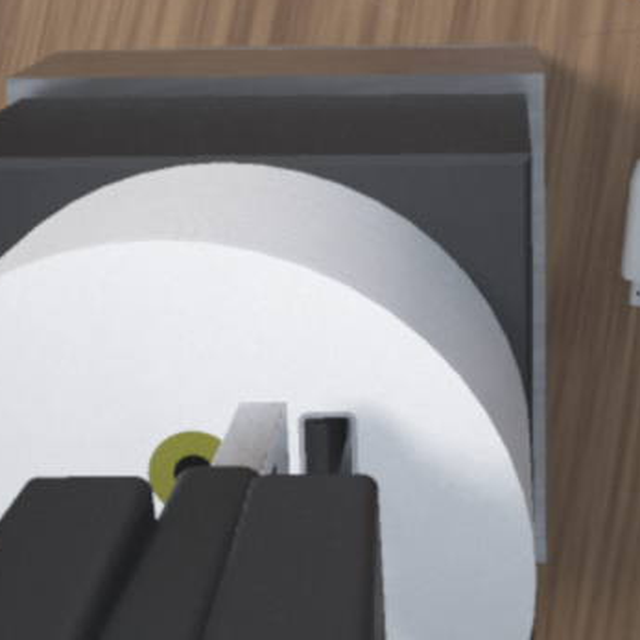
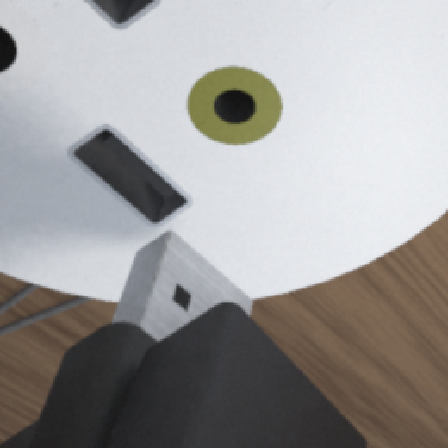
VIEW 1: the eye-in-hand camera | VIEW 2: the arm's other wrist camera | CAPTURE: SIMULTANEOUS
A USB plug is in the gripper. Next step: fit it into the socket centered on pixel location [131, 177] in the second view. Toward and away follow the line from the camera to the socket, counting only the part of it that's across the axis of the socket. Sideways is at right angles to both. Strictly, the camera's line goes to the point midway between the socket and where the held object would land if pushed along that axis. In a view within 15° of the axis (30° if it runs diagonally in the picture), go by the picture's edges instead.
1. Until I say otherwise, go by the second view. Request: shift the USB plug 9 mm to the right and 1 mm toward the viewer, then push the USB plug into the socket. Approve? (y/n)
No. That move goes the wrong way. Shift the USB plug 9 mm to the left and 1 mm toward the viewer. Then slide it straight in.
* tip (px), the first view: (266, 459)
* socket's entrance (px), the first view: (329, 471)
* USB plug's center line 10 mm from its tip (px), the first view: (234, 545)
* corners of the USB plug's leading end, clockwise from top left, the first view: (239, 400), (287, 399), (292, 518), (244, 518)
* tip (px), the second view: (196, 275)
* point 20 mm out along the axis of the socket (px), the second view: (63, 347)
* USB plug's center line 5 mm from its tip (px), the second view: (184, 319)
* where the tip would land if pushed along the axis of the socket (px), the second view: (213, 206)
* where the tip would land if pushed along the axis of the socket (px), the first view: (288, 398)
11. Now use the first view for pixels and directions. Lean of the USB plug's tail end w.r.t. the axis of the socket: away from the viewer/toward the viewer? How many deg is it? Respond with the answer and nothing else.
0°
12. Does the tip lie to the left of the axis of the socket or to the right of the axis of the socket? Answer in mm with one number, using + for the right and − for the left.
-6
